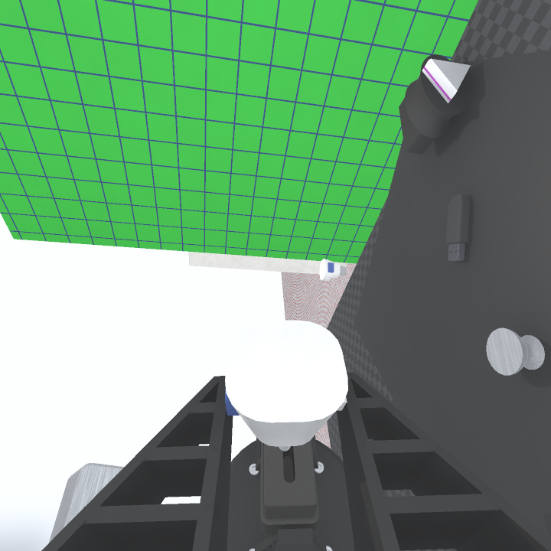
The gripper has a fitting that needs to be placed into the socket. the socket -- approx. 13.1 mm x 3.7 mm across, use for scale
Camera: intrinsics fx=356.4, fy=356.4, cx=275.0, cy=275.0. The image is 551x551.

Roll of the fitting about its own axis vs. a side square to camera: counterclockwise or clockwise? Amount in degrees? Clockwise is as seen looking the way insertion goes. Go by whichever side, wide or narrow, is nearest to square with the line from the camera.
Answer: Counterclockwise, 4 degrees

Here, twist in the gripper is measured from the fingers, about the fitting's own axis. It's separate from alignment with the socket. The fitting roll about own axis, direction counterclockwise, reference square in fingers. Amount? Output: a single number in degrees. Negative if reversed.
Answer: 0

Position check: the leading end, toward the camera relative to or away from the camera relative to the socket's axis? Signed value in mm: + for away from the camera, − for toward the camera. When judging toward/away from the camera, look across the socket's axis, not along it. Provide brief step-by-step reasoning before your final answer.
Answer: Leading end at [283, 432], socket at [288, 461]
Gap along the axis ≈ 23.2 mm
Pushed straight in, it lands at [282, 466]
Its miss has a component of 4.9 px toward the camera
Scale that way ≈ 3.09 px/mm
Offset = 4.9 / 3.09 = 1.6 mm
So: -1.6

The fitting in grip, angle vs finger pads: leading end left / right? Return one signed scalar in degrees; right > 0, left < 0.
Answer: -1

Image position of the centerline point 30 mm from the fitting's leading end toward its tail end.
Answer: [285, 372]

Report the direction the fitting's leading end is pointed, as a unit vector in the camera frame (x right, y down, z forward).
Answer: [0.00, 0.77, 0.64]

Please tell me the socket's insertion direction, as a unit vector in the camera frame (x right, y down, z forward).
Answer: [0.00, 0.77, 0.64]

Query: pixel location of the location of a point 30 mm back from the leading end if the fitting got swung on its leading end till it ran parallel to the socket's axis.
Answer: [285, 372]
